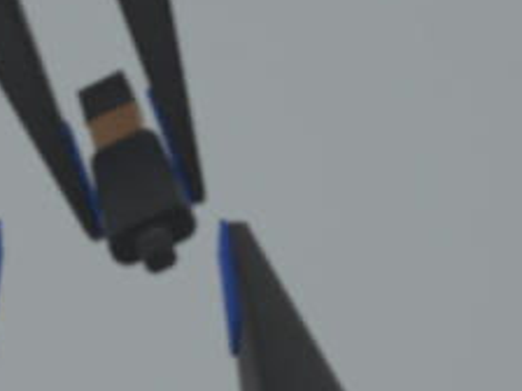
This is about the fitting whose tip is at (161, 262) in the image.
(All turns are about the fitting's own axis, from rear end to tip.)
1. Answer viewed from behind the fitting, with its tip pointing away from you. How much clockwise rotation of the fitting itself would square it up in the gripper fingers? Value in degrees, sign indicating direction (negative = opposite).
-6.4
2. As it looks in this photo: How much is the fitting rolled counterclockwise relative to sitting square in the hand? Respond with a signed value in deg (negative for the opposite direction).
6.4
